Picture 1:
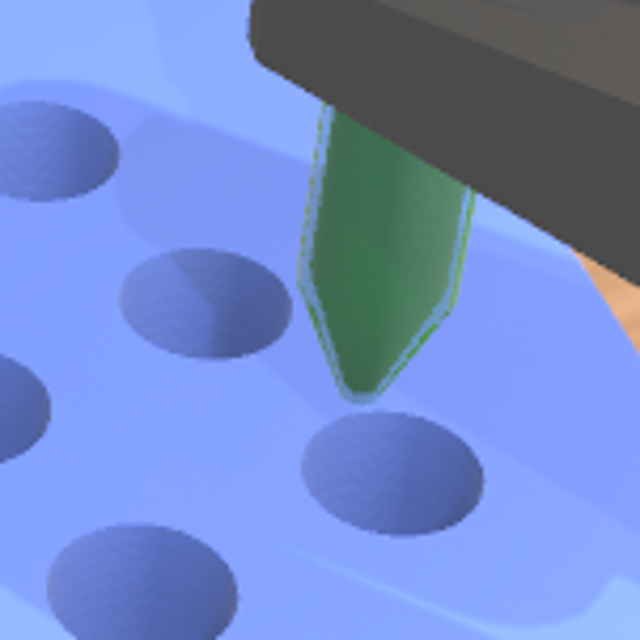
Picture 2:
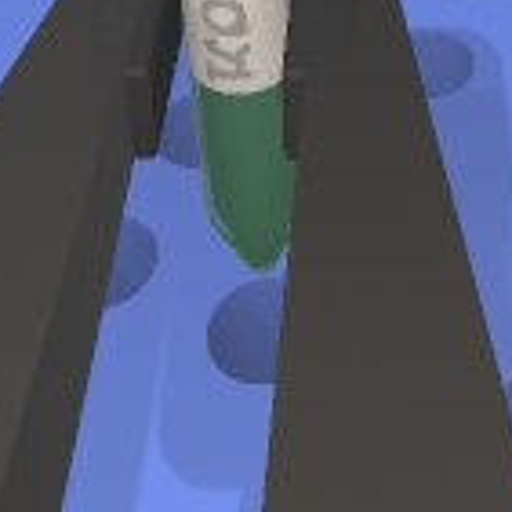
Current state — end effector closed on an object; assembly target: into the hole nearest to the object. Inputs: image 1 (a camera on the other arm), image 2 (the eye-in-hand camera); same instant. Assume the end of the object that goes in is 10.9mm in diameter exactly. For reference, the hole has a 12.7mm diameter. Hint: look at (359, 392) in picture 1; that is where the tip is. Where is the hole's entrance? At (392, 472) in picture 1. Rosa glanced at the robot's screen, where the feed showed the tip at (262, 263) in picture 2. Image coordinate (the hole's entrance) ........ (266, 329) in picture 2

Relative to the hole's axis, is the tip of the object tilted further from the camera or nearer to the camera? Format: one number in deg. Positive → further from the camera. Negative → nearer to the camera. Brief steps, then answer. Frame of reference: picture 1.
If it were straight, the object would be seen about 49° from end-on
It's seen about 50° from end-on
Its upper end leans 50 - 49 = 1° further from the camera, so its tip points nearer to the camera
Answer: -1

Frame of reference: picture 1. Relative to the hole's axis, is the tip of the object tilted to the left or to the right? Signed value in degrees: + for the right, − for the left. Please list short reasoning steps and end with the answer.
Tip at (359, 392)
20 mm back along its center line: (398, 160)
If it were straight, that would be at (392, 161)
The difference has a component of 5.0 px to the right
At about 15.54 px/mm, that's 5.0 / 15.54 = 0.3 mm
Its upper end leans asin(0.3 / 20) = 1° that way, so its tip points to the left
Answer: -1
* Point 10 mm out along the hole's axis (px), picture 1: (409, 364)
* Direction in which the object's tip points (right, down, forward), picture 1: [-0.09, 0.78, 0.62]
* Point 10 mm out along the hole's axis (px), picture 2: (258, 263)
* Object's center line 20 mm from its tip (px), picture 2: (250, 124)
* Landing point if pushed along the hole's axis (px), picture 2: (266, 302)
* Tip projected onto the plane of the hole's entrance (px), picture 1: (349, 456)
